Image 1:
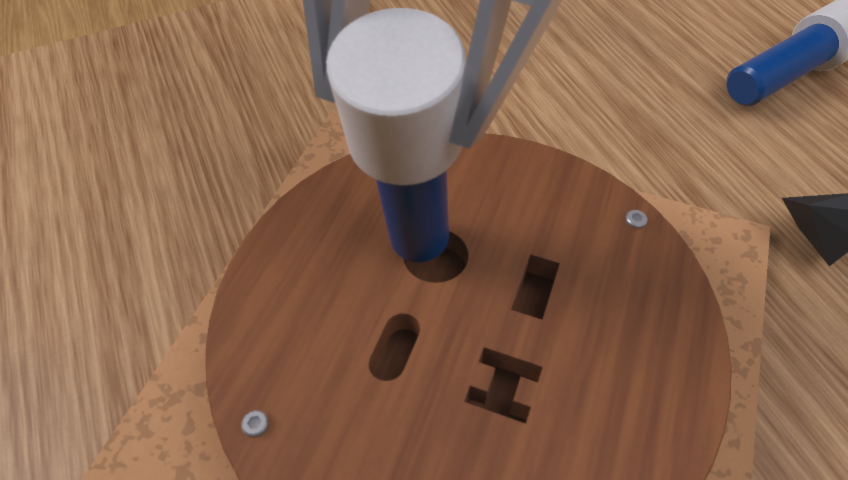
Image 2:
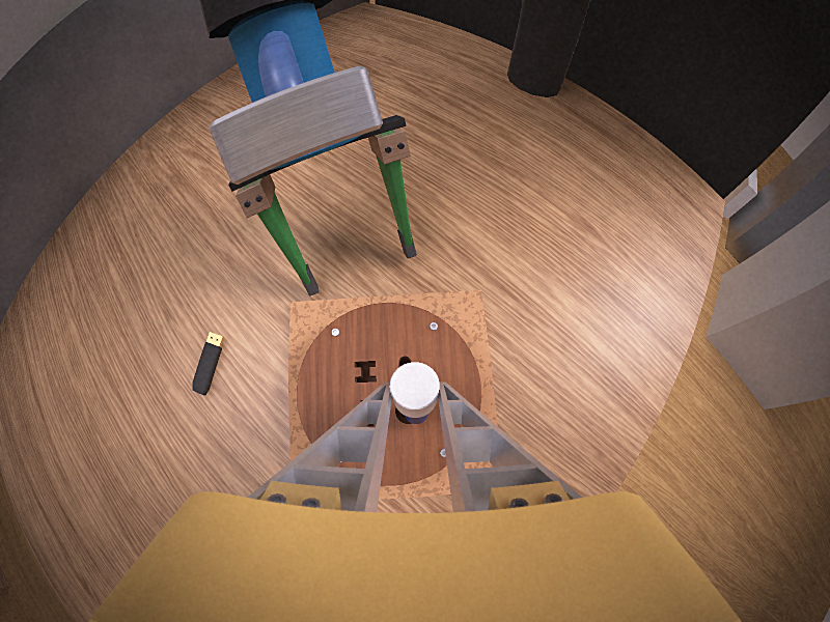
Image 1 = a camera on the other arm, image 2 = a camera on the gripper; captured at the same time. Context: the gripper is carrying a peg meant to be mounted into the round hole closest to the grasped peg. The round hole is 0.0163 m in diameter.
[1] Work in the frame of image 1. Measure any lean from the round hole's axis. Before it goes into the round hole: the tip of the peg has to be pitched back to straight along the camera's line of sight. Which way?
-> Toward the lens
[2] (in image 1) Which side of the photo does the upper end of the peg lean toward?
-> The left.
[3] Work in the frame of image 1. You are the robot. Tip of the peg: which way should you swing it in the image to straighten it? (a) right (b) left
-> b
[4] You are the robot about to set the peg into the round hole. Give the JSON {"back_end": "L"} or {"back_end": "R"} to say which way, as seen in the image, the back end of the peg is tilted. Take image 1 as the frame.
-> {"back_end": "L"}
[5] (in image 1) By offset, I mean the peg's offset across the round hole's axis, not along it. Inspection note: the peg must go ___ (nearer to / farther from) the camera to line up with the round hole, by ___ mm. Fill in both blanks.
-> Nearer to, 3.2 mm
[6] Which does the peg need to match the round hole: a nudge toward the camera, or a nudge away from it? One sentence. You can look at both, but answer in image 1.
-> It needs a nudge toward the camera.
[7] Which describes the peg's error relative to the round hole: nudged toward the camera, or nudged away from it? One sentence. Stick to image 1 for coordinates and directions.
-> It's nudged away from the camera.
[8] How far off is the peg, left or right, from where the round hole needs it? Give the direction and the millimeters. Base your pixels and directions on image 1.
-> 4.0 mm left
